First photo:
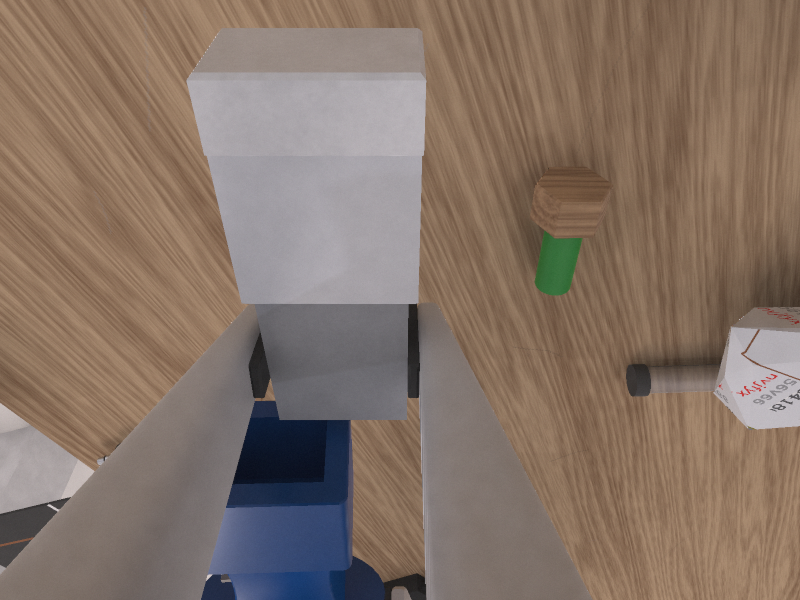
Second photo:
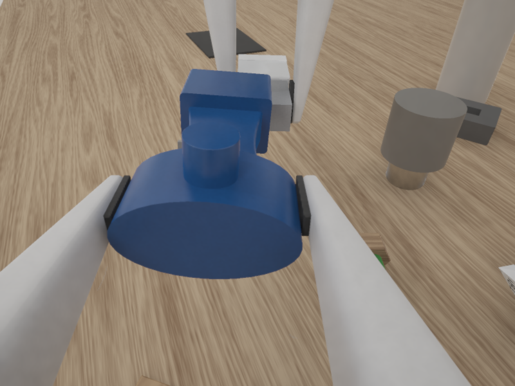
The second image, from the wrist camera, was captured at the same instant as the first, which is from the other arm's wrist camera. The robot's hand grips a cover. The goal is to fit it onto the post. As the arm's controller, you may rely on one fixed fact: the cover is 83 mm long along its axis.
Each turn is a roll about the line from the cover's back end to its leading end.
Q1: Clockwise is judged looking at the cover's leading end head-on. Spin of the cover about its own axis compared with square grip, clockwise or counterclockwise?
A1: Counterclockwise
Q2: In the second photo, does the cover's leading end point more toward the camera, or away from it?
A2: Away
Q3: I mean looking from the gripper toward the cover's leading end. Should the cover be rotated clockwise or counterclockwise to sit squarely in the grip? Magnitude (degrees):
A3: Counterclockwise, 4°
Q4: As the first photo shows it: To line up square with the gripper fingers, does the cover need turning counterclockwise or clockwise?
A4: Clockwise
